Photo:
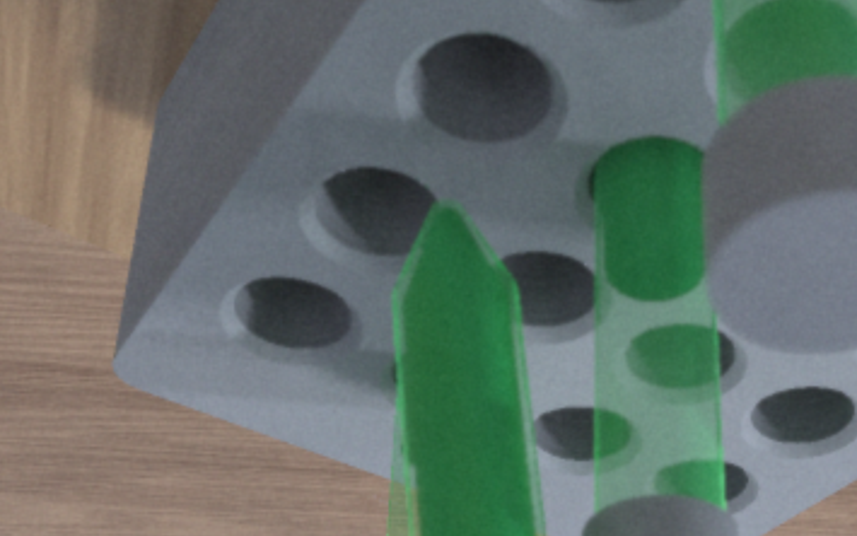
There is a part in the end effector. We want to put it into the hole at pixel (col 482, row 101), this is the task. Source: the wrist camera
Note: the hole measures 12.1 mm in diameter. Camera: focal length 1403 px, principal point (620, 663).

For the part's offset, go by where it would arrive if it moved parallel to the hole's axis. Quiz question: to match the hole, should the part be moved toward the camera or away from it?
Toward it

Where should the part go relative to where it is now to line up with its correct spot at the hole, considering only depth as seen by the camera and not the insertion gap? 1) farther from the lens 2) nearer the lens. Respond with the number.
2

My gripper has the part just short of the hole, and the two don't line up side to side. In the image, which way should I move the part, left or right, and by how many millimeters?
Right, 2.6 mm

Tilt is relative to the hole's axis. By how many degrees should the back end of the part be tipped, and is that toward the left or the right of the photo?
7°, toward the left.
